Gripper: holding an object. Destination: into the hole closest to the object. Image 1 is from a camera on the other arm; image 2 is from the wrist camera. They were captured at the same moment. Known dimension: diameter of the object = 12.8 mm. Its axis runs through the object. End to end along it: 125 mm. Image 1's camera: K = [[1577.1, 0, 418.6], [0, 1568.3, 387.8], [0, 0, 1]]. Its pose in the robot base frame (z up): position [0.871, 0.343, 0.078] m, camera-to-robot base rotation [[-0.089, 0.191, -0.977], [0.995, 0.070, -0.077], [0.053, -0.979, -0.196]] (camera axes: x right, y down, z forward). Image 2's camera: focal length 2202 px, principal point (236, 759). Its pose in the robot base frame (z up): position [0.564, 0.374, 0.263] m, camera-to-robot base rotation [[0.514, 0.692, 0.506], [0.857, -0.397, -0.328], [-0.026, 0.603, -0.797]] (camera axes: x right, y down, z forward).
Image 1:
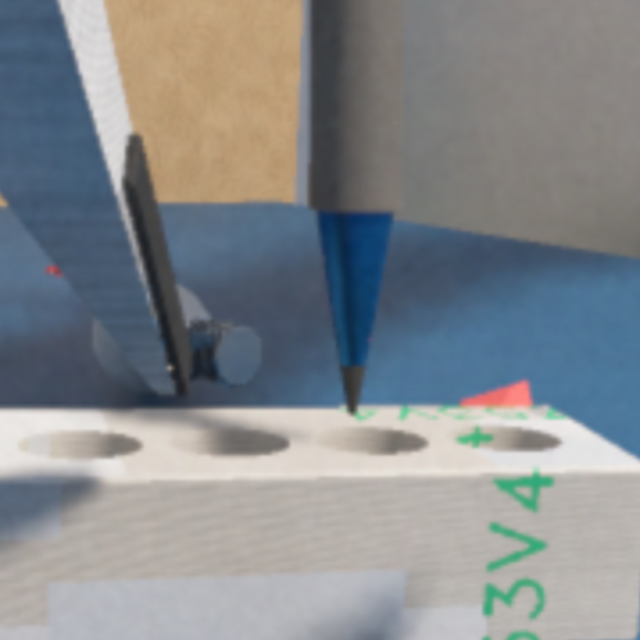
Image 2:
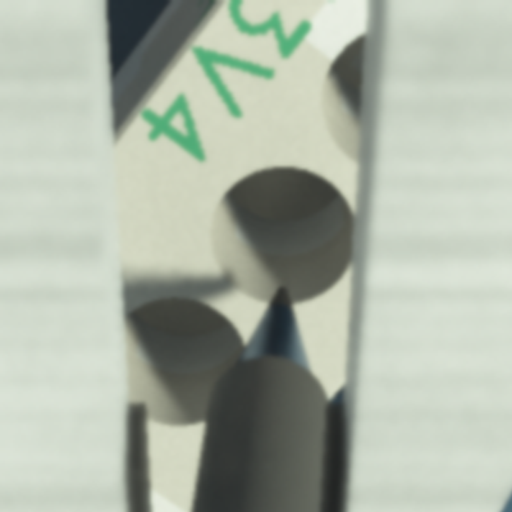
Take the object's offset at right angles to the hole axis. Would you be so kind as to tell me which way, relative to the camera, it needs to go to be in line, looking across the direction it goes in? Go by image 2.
Toward the camera
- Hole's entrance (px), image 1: (370, 440)
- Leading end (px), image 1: (352, 414)
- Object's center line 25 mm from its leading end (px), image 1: (354, 236)
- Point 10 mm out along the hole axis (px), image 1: (374, 372)
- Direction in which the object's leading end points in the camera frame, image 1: [-0.02, 0.98, 0.18]
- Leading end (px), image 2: (282, 291)
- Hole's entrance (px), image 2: (283, 237)
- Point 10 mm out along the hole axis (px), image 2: (282, 274)
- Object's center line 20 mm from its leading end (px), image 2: (273, 372)
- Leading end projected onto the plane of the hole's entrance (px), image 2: (282, 274)
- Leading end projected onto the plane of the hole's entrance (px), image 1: (350, 445)
